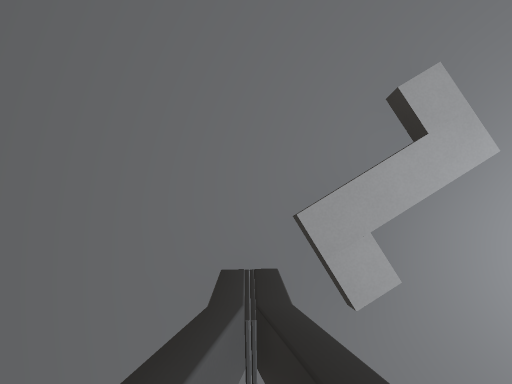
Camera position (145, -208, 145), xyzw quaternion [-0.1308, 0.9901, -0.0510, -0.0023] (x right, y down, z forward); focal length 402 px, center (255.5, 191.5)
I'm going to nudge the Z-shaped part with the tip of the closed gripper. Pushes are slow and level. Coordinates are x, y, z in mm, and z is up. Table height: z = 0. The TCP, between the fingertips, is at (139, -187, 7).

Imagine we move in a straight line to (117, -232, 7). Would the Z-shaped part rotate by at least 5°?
Yes

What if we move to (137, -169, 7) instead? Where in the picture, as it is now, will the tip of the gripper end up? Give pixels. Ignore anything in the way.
(239, 351)
